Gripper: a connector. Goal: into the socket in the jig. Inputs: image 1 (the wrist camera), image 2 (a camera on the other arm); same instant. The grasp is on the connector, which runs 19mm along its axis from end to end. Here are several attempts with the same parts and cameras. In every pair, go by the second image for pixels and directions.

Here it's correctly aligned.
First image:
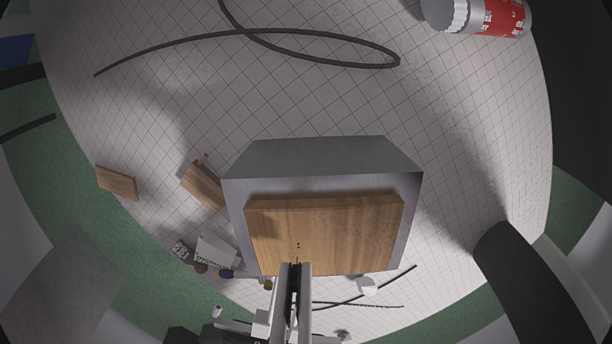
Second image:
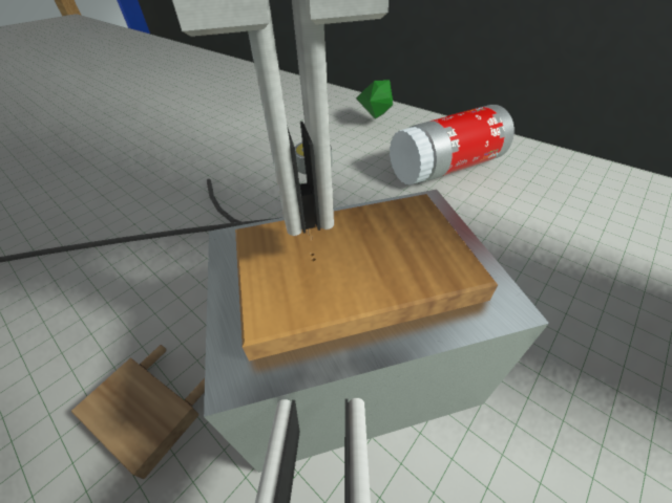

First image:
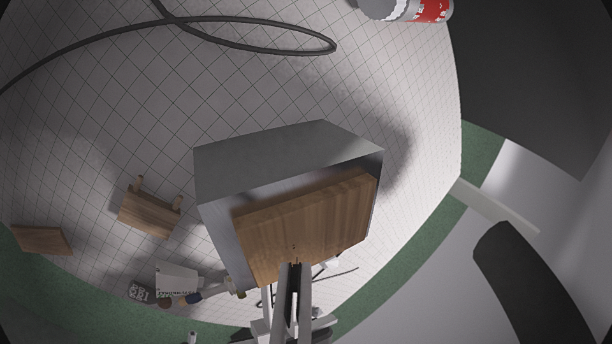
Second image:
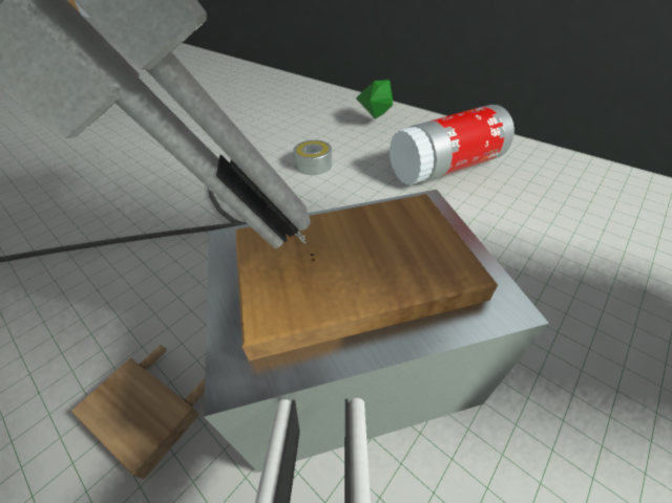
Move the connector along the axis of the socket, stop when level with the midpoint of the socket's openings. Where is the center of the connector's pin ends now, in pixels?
(306, 257)

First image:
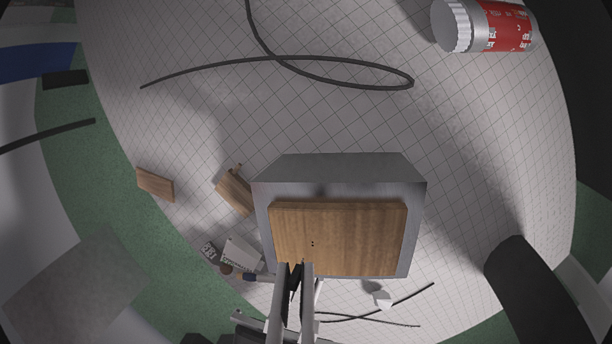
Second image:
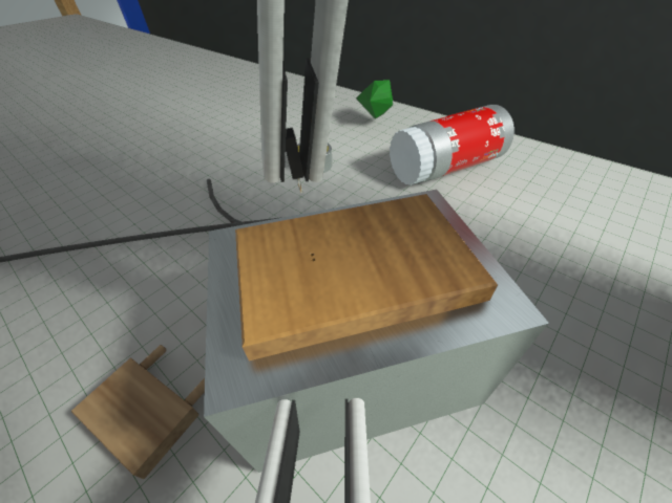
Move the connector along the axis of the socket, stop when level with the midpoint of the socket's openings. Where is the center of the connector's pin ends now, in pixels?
(307, 243)

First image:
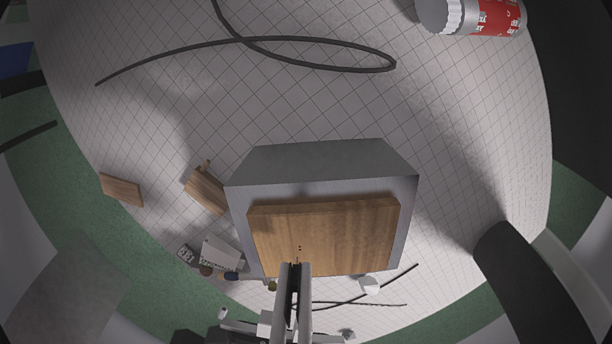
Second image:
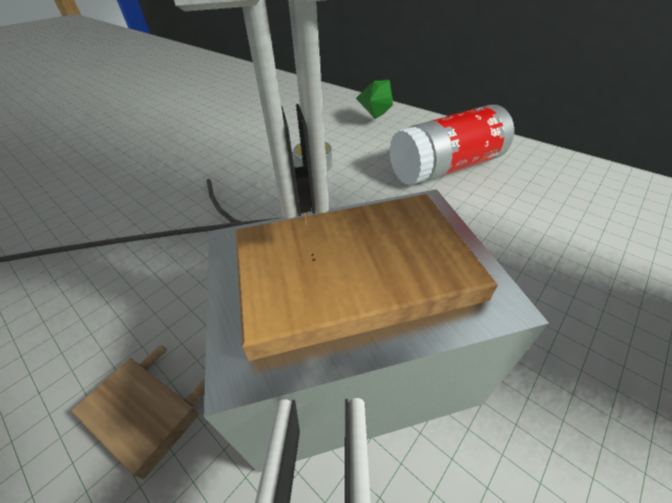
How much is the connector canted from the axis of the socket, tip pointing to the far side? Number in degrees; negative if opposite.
0
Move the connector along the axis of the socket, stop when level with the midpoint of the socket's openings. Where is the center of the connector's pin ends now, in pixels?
(309, 247)

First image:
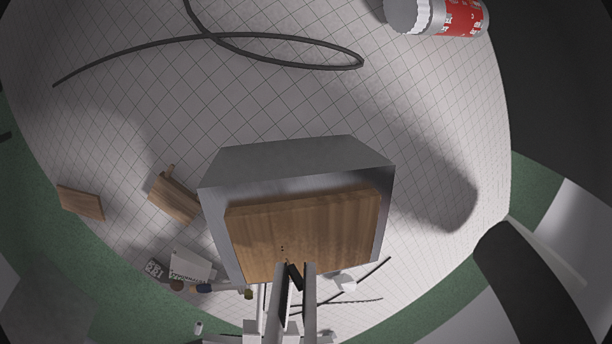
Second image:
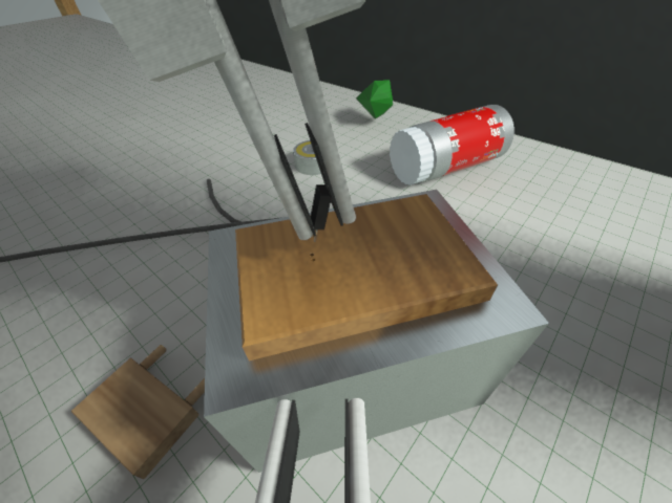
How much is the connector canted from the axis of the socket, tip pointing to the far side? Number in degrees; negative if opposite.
-3
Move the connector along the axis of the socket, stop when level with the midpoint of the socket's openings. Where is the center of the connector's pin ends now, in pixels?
(316, 256)

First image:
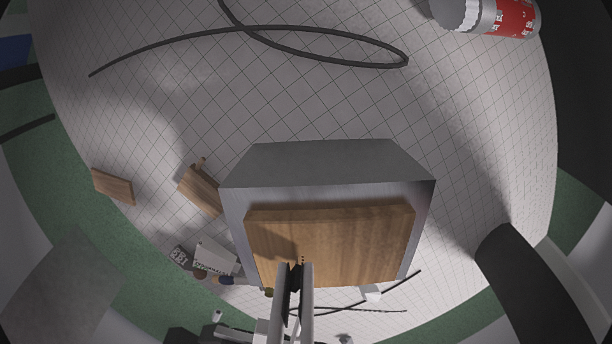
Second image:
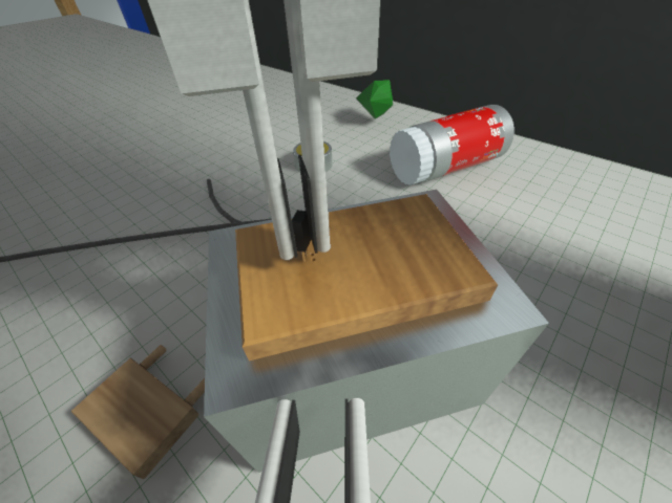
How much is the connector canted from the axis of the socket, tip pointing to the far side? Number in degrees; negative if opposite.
0
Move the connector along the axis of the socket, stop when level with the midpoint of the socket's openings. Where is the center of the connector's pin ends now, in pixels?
(305, 258)
